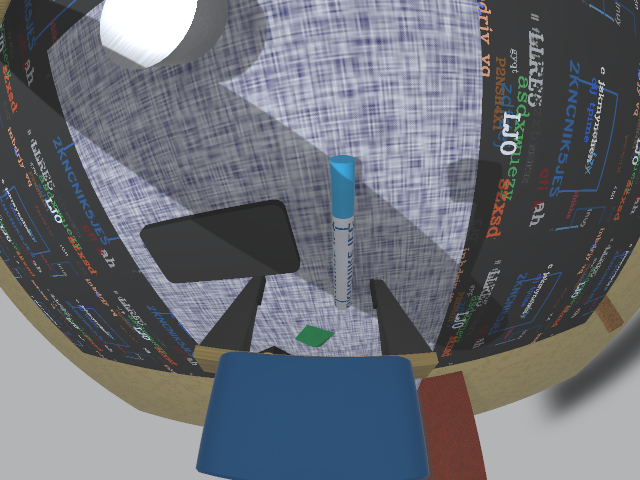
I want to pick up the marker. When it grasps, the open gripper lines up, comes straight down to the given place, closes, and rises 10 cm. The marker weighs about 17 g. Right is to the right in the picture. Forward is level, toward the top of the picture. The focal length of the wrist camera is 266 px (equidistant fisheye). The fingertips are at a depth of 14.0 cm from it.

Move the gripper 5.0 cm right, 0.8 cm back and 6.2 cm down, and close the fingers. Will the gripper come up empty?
Yes

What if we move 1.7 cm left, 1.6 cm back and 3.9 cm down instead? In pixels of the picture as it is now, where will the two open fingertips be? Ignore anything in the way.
(254, 254) and (334, 256)

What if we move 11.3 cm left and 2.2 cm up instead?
(96, 291) and (162, 303)

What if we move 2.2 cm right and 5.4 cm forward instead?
(301, 185) and (431, 192)

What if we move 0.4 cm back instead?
(266, 282) and (368, 285)
